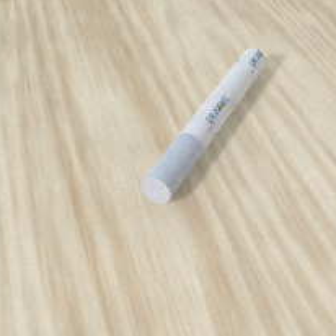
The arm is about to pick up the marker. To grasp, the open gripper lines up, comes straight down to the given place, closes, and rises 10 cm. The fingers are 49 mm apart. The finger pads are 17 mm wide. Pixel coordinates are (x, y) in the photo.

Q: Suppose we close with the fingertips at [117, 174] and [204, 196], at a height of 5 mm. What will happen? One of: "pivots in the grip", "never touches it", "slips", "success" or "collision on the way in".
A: success
